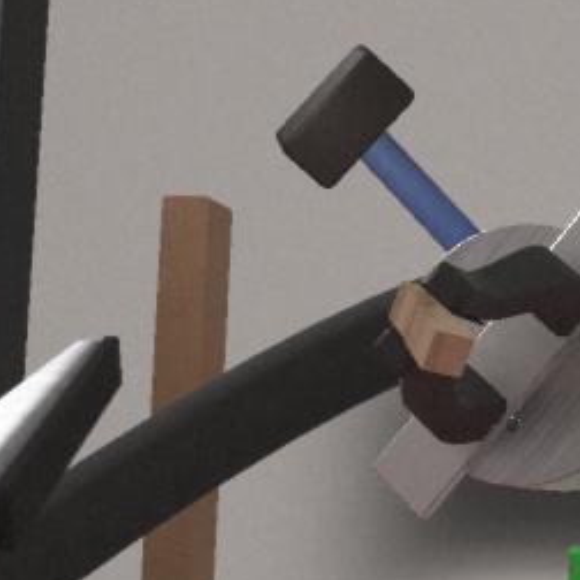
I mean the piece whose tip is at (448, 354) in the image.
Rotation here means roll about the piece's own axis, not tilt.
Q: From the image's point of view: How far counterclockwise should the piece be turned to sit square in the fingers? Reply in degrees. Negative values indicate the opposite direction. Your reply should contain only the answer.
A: -20
